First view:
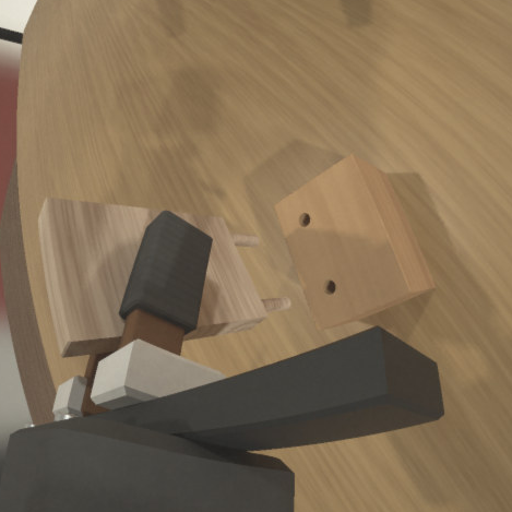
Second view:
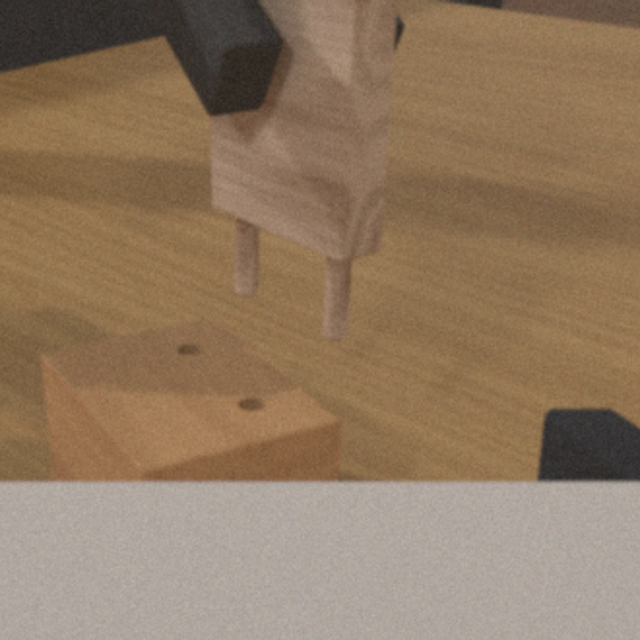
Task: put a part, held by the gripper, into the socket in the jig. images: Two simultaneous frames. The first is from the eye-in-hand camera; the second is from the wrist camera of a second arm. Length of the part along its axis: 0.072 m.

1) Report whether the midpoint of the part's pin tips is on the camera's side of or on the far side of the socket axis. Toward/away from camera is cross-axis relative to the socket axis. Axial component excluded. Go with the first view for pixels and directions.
Far side

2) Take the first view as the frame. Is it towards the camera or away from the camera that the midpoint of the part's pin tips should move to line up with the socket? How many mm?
13 mm towards

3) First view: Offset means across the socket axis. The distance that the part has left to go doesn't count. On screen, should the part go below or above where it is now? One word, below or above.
above

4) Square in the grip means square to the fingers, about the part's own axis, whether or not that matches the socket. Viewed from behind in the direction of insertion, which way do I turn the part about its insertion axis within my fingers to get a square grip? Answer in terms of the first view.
Clockwise

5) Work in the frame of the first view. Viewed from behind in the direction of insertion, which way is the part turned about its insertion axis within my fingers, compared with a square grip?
Anticlockwise

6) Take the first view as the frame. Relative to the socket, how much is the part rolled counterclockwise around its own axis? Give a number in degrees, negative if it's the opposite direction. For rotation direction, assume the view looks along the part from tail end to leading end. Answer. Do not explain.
+10.0

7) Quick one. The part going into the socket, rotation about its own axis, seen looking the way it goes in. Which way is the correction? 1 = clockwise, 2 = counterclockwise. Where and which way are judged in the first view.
1

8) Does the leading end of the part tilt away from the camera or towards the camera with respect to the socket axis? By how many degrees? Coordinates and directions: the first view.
0.6° towards

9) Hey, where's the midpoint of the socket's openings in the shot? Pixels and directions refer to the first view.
x=316, y=252

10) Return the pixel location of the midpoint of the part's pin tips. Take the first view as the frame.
x=270, y=271

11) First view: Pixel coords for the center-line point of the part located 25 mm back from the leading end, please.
x=213, y=271

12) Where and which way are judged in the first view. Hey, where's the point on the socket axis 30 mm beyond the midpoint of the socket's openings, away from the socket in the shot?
x=255, y=248

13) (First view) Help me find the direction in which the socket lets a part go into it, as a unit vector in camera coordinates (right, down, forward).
[0.60, 0.02, 0.80]

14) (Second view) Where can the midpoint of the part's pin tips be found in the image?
x=289, y=314

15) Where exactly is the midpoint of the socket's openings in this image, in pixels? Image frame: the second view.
x=219, y=375

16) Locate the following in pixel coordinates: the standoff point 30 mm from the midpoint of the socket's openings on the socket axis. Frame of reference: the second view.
x=217, y=211

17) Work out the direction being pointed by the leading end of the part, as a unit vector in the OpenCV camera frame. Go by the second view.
[0.04, 0.86, 0.50]

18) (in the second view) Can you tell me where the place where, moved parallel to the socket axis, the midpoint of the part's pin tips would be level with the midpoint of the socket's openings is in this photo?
x=288, y=357

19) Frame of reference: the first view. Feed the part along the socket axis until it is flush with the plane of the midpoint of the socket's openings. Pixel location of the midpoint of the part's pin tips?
x=286, y=270

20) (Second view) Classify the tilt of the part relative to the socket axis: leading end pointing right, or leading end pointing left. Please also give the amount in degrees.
0.6° left

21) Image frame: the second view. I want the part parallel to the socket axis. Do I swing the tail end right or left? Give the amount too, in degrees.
0.6° left
